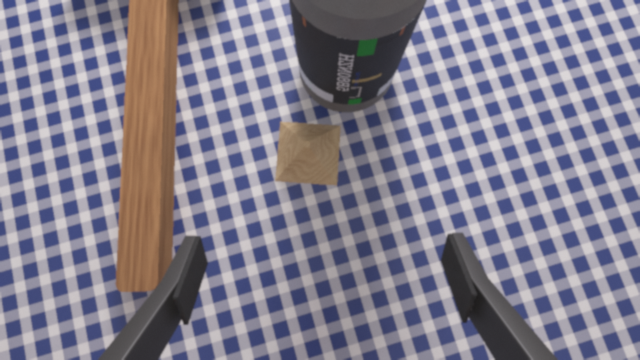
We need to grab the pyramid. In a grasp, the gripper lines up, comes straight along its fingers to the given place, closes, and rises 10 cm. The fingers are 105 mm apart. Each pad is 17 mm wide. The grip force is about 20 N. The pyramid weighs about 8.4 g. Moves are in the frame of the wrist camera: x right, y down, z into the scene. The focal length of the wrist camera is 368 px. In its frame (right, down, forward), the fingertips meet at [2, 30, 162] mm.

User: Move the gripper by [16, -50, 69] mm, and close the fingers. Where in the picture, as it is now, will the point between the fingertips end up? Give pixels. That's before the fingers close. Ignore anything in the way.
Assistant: [348, 147]

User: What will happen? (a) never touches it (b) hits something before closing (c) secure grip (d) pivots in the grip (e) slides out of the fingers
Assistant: e

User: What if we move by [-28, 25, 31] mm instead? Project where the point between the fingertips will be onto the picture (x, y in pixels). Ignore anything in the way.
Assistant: [269, 285]

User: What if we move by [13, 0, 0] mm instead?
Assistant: [352, 248]

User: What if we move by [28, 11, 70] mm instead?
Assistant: [367, 245]

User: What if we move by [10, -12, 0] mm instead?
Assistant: [346, 219]
